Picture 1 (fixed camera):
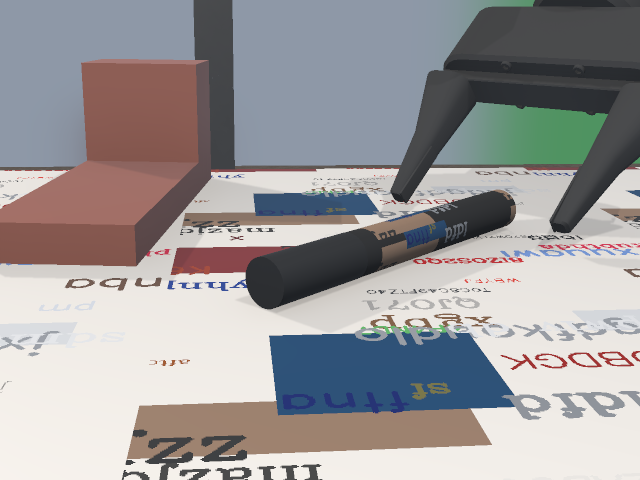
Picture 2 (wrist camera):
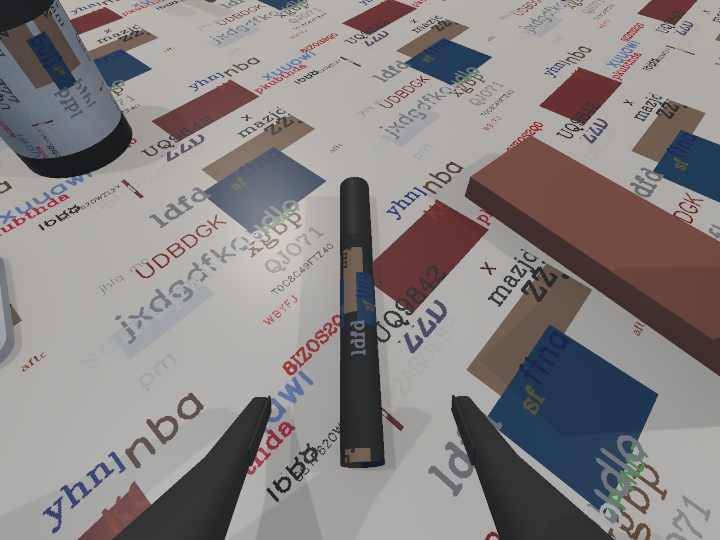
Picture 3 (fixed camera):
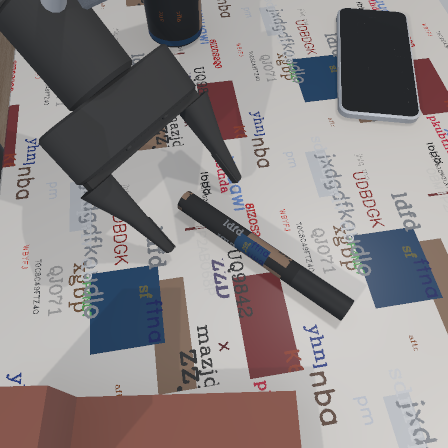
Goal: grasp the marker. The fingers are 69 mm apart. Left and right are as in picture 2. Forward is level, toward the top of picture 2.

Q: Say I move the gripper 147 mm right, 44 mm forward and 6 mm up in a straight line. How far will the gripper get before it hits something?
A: About 28 mm
